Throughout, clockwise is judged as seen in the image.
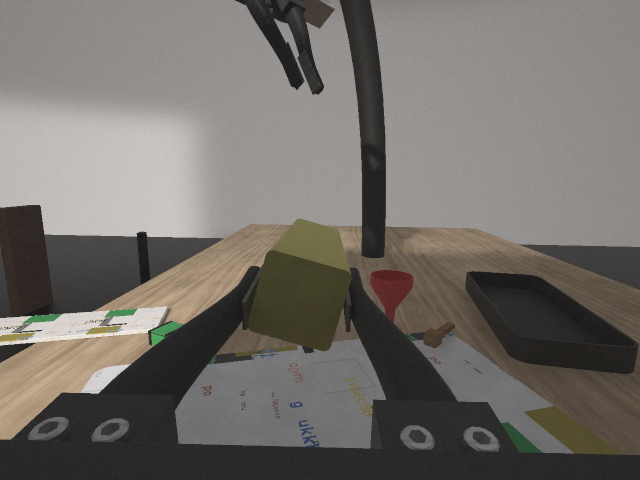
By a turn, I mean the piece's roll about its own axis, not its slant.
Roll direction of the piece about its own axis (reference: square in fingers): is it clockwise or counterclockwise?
Clockwise
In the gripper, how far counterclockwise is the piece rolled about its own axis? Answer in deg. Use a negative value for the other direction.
-15
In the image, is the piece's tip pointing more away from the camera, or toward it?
Away
